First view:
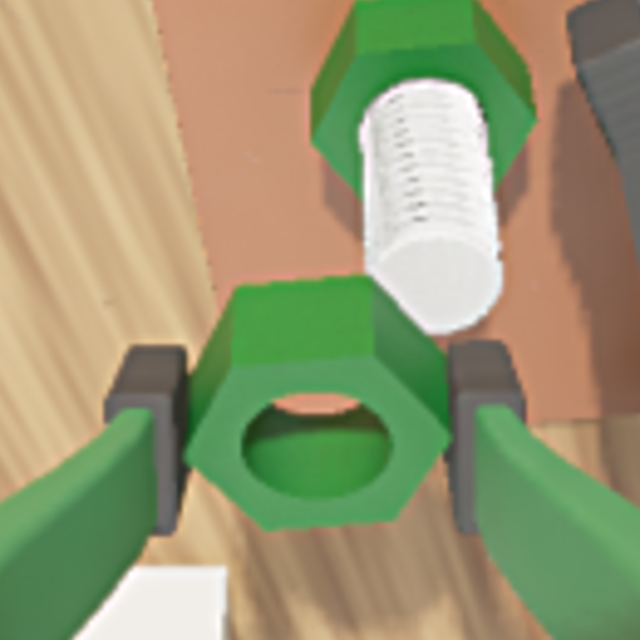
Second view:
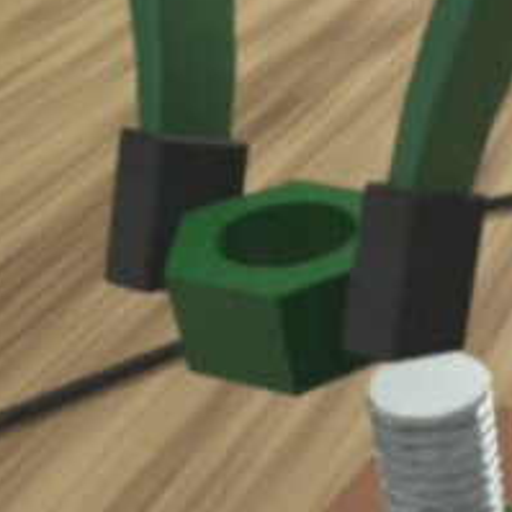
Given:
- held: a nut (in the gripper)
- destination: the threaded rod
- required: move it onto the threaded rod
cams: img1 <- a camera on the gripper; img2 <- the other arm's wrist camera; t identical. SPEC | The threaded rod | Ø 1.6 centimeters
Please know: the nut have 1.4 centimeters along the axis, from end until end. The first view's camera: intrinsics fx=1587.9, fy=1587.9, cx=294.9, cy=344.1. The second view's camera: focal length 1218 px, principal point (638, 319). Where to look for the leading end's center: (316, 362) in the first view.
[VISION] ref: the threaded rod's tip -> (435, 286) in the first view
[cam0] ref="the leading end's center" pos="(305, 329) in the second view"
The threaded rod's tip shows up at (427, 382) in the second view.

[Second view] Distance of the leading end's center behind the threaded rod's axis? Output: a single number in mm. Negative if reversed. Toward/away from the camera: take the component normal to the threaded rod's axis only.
+5.5
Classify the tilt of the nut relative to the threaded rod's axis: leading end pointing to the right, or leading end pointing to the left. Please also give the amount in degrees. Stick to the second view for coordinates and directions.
Left, 0.6°
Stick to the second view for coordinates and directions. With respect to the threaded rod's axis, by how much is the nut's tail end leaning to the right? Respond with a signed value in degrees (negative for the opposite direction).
+0.6
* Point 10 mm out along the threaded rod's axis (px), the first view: (439, 345)
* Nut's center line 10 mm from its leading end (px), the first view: (316, 424)
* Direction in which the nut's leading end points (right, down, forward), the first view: [0.01, -0.67, 0.74]
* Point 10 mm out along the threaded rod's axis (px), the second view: (417, 315)
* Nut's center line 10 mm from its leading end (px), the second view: (291, 259)
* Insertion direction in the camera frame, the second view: [0.02, 0.84, 0.54]
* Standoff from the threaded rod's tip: 7.3 mm
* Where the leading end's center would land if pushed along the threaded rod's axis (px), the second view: (314, 377)
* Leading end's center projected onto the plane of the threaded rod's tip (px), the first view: (316, 320)
